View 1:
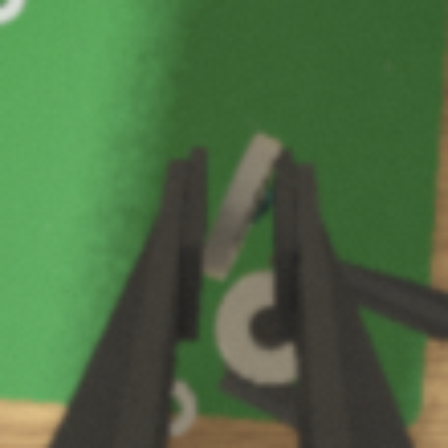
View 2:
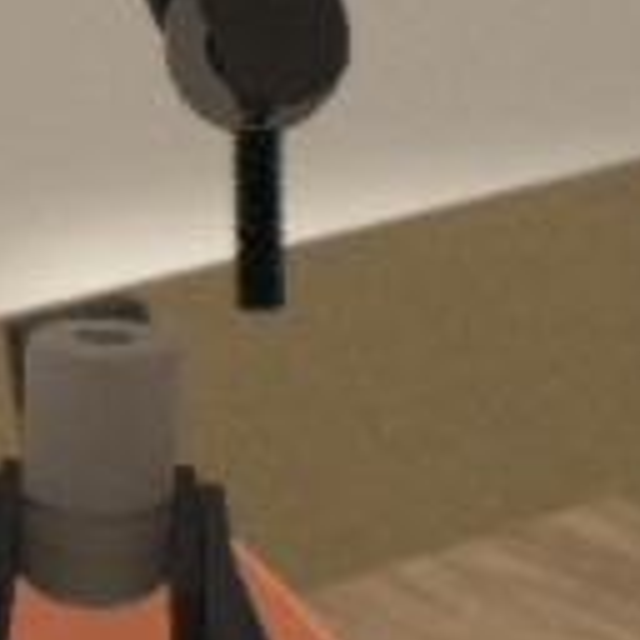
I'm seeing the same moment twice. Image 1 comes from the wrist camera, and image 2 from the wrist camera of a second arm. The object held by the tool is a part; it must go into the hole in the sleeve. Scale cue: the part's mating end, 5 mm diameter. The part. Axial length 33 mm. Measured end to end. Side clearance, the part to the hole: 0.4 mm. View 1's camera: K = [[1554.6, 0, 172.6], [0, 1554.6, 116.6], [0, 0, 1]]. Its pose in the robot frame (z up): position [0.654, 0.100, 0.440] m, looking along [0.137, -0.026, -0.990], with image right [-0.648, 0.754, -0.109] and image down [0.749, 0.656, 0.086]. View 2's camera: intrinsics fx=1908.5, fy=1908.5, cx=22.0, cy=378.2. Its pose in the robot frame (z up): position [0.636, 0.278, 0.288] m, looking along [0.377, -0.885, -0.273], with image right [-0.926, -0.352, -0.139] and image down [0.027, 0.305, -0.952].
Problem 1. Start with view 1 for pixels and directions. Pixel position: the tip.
(254, 199)
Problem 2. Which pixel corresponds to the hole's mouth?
(270, 328)
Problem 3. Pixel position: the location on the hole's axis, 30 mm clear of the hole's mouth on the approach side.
(272, 343)
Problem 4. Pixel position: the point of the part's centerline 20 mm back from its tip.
(243, 205)
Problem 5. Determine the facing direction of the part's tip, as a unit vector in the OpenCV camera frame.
[0.11, 0.02, 0.99]
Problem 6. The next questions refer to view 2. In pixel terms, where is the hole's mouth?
(104, 336)
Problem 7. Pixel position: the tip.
(259, 307)
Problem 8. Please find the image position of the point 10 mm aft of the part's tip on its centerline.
(258, 201)
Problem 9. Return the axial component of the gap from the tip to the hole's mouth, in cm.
0.14
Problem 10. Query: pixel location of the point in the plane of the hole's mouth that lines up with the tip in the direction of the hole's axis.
(258, 322)
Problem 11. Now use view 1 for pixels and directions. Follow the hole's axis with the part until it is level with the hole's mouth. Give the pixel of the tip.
(254, 199)
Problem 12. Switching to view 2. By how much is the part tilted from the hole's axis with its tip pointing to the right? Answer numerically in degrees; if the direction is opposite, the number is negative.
4.8
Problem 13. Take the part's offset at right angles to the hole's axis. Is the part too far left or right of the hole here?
right
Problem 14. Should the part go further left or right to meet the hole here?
left
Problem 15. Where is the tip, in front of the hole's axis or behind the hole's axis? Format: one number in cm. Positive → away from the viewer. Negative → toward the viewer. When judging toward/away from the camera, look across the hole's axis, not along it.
0.91
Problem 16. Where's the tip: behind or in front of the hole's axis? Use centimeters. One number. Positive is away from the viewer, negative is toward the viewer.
0.91
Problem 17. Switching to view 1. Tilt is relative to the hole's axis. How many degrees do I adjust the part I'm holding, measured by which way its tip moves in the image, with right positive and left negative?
-3.4°
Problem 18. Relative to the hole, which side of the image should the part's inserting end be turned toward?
Left
